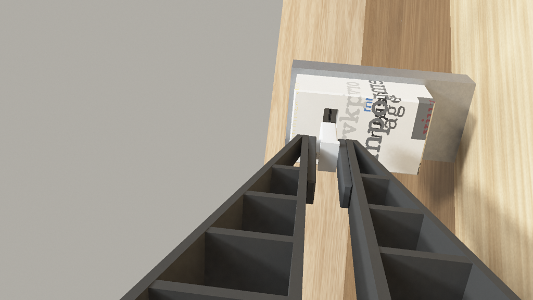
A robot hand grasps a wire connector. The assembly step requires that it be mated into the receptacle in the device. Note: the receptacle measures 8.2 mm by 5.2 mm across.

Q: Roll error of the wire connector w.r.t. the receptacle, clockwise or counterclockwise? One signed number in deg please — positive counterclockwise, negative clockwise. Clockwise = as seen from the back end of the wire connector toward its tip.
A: 0
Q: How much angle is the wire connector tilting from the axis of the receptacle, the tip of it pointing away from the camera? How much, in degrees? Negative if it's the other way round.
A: 1
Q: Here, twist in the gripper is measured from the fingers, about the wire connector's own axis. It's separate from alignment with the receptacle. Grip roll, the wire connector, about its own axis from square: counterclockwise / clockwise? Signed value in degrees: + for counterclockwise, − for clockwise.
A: 0
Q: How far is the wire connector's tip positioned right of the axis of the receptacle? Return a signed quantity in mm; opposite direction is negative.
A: -1.2
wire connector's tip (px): [327, 133]
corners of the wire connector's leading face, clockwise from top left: [321, 121], [336, 122], [333, 144], [318, 143]
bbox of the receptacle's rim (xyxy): [321, 108, 338, 130]
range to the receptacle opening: 16.5 cm
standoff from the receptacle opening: 13.3 mm
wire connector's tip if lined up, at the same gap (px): [330, 134]
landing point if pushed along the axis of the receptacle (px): [326, 118]
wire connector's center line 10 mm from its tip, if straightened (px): [327, 145]
